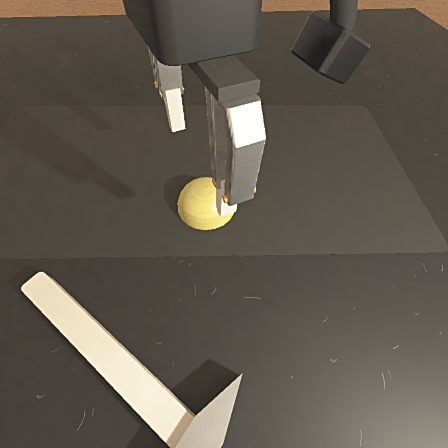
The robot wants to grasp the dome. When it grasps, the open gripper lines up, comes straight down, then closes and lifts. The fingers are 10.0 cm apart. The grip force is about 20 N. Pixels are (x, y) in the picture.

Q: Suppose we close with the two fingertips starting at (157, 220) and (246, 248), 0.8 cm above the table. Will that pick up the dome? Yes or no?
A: No
